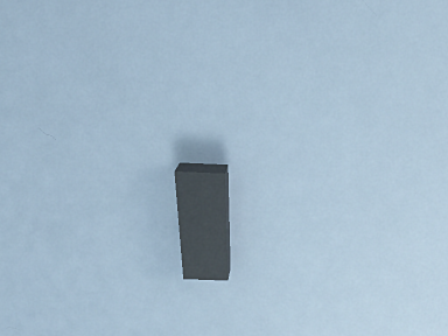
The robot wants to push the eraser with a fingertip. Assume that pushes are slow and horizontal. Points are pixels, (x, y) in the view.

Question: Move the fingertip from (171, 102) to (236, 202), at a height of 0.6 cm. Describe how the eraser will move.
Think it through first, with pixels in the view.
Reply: In the view, it goes mostly down.
The center of mass is at (204, 224).
The push's line passes right of the center of mass.
Pushing down, right of the center of mass, turns it clockwise.
Answer: It slides, and turns clockwise by about 20° (seen from above).
